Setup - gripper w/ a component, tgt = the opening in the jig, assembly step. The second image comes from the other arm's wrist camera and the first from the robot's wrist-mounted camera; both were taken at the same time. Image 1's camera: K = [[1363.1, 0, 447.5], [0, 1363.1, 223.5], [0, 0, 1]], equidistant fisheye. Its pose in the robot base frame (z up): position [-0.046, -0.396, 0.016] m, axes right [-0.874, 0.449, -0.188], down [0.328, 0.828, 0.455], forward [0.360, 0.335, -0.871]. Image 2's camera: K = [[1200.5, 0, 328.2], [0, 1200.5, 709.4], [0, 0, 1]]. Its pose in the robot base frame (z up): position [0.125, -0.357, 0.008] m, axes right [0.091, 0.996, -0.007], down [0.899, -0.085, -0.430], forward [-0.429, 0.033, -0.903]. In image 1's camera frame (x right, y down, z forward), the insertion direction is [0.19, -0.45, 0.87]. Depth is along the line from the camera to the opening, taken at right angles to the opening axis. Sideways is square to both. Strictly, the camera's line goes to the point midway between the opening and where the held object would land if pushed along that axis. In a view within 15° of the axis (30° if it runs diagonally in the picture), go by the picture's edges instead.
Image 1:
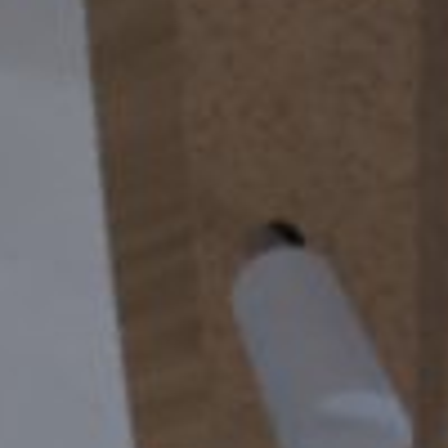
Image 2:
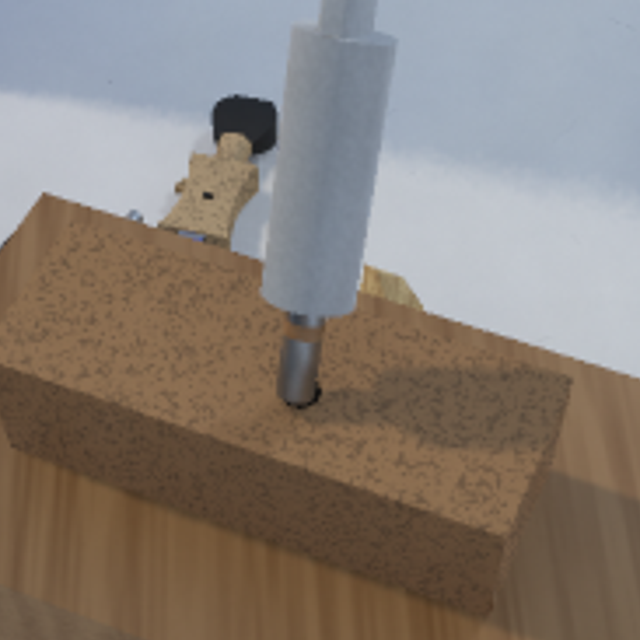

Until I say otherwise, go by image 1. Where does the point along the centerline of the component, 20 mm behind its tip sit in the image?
(300, 333)
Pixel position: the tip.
(263, 244)
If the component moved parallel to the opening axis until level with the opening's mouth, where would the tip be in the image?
(266, 240)
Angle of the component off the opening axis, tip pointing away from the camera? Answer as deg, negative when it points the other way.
17.1
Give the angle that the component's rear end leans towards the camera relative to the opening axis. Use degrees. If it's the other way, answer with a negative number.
17.1
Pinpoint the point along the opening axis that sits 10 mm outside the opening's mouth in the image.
(254, 286)
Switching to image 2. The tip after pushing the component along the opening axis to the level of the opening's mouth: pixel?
(294, 402)
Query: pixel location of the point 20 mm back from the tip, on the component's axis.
(317, 230)
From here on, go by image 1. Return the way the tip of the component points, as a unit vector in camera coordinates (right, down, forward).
[-0.30, -0.42, 0.86]
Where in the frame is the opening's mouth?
(282, 241)
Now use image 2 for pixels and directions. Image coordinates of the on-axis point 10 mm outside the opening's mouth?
(298, 334)
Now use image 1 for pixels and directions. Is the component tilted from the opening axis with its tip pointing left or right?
Left
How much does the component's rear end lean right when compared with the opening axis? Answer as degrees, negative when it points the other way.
23.1
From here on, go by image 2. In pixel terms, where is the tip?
(294, 396)
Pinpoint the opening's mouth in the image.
(300, 391)
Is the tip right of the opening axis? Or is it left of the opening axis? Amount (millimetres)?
0.8 mm left
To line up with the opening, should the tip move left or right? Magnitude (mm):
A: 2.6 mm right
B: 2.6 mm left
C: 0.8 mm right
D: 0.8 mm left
C
